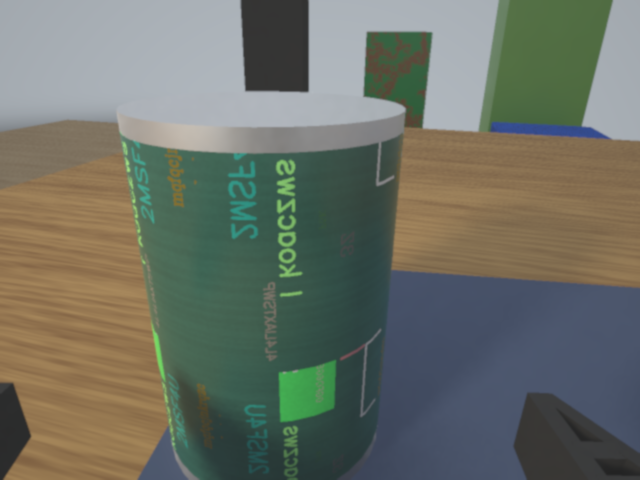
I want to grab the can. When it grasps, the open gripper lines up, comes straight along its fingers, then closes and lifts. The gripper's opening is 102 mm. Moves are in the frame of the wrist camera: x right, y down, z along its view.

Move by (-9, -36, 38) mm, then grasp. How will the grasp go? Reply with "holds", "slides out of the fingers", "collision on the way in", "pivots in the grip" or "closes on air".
holds
